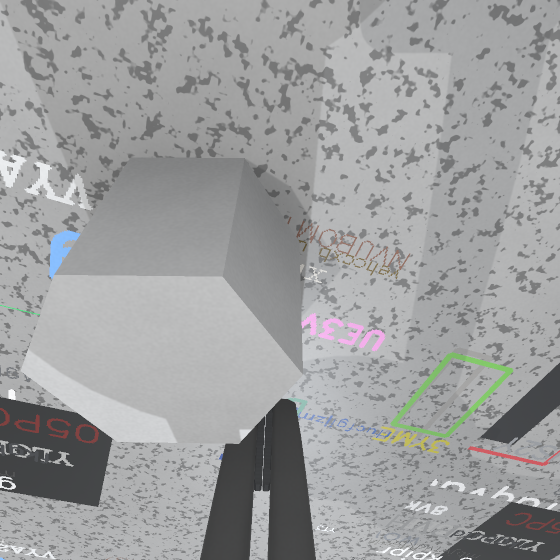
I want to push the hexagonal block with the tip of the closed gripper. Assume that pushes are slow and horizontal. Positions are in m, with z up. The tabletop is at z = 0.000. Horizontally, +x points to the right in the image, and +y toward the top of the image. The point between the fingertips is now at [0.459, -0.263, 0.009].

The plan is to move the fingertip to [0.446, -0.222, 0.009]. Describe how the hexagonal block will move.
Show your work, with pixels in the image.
The push goes from [266, 401] to [213, 299].
In the image, it goes mostly up.
The center of mass is at [182, 295]. Projected to the push's height, it's at [192, 261].
The push's line passes through the center of mass.
Pushing up, through the center of mass, slides it with almost no turn.
Answer: It slides along with almost no turn.

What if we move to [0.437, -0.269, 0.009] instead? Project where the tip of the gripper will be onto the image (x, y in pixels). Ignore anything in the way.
[198, 411]

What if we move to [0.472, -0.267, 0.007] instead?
[308, 404]

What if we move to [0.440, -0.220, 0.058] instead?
[140, 476]

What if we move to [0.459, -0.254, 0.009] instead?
[265, 381]
